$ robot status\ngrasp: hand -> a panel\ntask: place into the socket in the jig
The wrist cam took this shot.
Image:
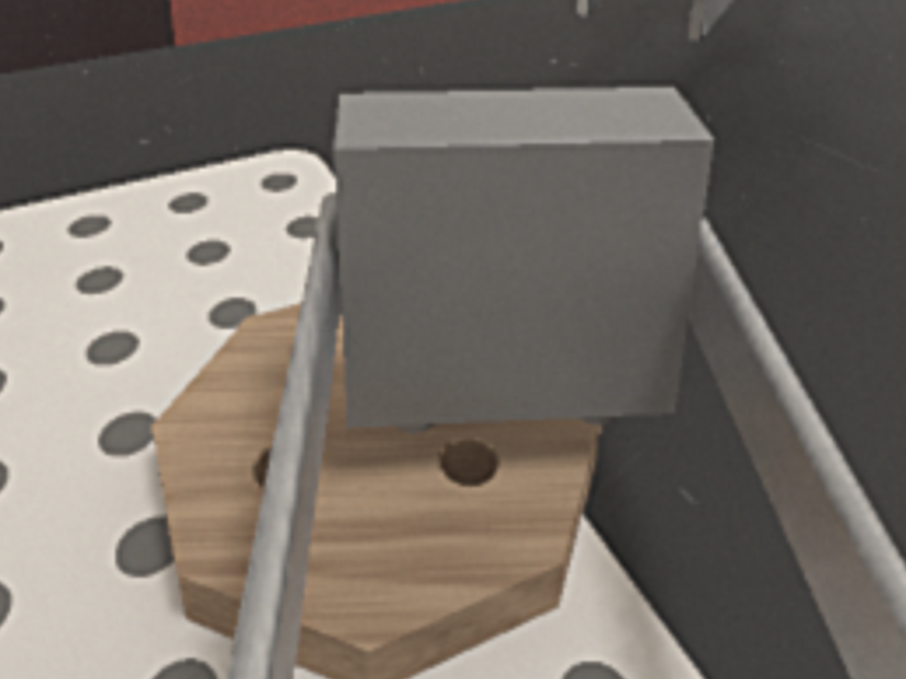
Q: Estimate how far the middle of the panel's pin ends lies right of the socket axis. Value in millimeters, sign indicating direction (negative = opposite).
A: 20.5
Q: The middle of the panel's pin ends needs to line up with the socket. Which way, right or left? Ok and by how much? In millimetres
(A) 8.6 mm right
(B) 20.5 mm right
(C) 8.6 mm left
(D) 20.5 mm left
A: D
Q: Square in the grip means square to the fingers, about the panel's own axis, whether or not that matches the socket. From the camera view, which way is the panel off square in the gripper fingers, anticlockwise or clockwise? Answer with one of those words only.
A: anticlockwise
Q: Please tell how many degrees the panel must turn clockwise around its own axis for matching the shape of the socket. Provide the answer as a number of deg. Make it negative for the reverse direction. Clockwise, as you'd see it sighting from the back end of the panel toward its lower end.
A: 1
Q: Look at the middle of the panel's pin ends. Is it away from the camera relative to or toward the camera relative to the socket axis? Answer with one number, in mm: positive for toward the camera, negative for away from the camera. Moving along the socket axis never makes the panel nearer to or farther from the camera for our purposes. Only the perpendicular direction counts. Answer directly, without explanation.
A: -5.7
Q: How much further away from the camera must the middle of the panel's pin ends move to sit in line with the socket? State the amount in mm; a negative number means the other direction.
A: -5.7
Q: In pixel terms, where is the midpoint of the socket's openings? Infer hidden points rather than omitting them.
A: (376, 463)
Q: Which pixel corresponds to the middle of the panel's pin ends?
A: (504, 412)
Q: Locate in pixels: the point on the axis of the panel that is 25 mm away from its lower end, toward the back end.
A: (509, 285)
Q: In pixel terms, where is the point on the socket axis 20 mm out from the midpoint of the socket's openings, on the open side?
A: (373, 364)
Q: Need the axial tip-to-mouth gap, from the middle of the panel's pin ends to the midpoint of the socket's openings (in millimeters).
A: 5.1
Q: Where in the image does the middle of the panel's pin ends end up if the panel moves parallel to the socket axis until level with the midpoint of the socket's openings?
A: (503, 435)
